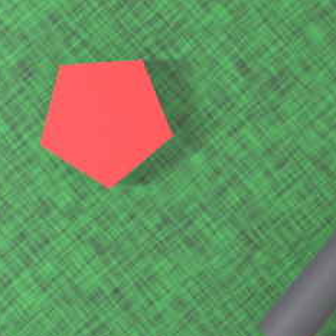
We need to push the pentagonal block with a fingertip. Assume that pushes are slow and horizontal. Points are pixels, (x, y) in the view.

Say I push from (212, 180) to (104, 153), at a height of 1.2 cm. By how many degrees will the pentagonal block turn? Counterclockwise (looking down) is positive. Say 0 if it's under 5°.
-25
